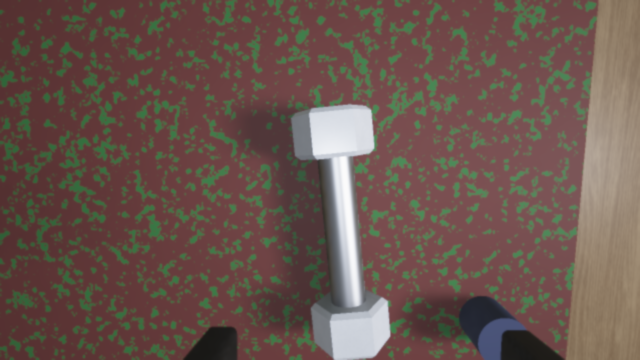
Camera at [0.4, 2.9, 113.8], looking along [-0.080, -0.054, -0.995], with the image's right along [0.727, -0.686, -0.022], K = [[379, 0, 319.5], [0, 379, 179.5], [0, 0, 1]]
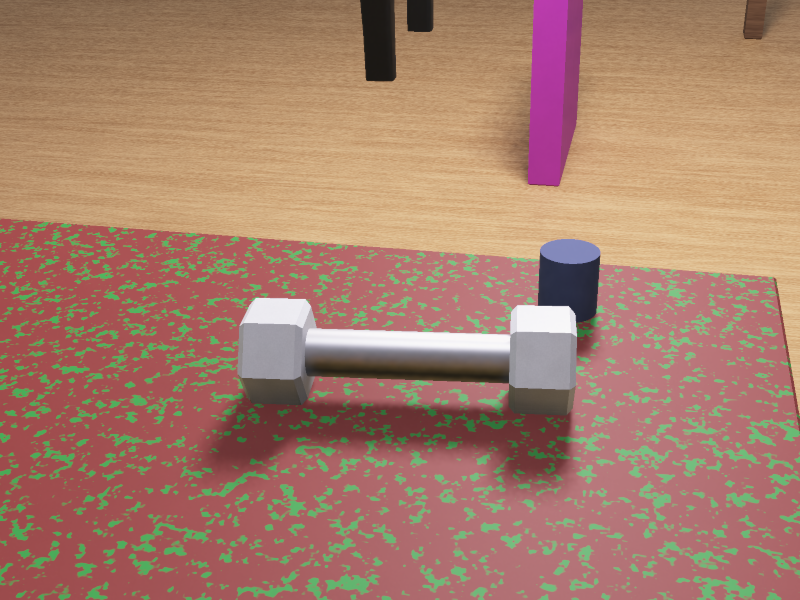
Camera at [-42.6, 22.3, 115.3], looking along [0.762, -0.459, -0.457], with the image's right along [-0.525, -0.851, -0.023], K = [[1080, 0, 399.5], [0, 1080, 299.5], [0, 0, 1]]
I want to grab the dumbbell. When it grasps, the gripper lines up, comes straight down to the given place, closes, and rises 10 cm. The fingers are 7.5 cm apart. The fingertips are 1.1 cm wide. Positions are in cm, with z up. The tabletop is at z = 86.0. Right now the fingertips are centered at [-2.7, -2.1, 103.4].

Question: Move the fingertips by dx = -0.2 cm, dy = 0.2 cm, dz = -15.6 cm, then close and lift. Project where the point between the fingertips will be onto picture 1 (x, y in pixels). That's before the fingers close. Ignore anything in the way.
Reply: [340, 227]

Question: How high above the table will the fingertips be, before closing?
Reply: 1.8 cm

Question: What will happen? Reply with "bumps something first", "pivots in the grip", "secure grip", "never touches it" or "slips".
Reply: secure grip

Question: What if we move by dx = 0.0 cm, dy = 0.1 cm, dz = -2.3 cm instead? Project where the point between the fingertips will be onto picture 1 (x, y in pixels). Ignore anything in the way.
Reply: [358, 309]

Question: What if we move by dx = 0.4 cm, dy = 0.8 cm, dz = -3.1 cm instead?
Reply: [352, 280]
